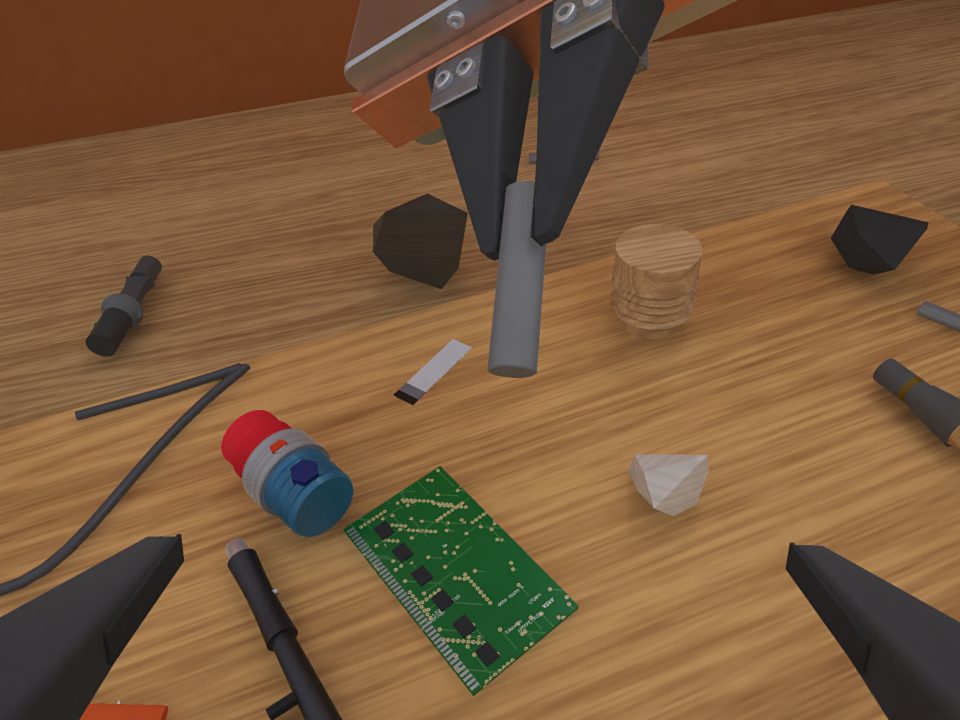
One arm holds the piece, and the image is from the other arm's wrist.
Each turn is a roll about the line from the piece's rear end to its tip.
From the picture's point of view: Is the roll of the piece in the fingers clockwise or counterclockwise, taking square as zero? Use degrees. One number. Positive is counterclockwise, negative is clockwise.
-32
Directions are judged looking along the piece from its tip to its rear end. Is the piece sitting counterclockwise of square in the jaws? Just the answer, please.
no
